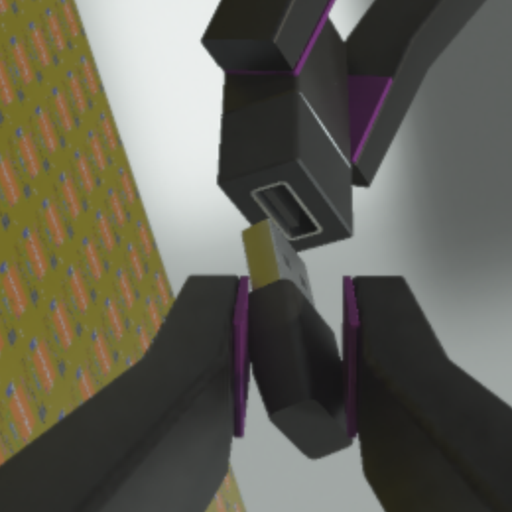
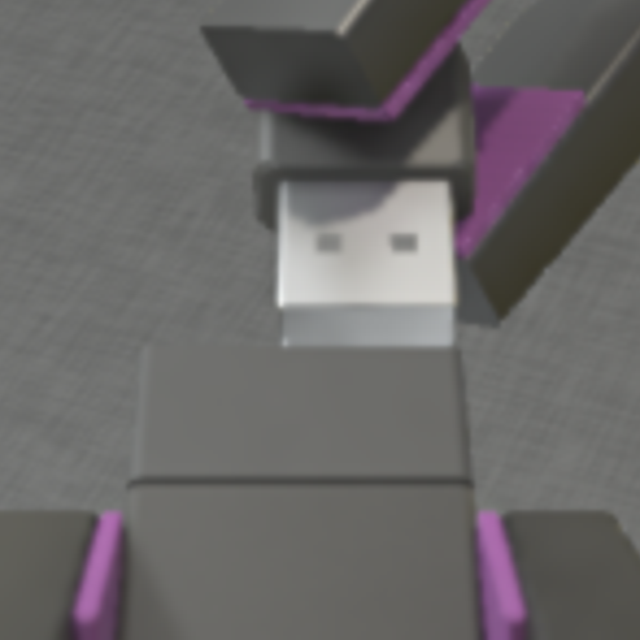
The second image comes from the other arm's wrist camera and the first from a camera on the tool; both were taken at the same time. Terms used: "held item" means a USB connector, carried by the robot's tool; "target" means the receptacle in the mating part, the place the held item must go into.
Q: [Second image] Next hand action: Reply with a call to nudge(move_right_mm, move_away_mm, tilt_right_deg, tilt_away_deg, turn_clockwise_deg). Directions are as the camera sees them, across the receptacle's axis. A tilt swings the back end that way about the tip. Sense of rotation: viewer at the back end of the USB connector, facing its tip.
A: nudge(-4.6, 0.1, 0, 11, -1)
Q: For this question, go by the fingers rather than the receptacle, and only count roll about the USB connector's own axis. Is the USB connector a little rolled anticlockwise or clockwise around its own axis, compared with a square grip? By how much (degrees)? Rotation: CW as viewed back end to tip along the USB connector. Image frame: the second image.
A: 25 deg anticlockwise
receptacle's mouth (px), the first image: (287, 211)
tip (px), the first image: (273, 247)
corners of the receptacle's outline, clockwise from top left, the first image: (253, 192), (283, 183), (319, 230), (290, 238)
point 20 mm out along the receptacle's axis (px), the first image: (285, 328)
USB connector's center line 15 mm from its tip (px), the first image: (291, 333)
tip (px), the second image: (367, 327)
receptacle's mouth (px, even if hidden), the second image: (300, 419)
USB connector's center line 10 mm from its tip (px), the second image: (365, 220)
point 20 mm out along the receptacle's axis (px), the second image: (300, 239)
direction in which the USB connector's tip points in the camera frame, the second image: [0.00, 0.77, -0.63]
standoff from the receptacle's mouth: 9.5 mm
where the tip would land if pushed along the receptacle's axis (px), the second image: (370, 417)
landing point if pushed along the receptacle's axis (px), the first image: (274, 193)
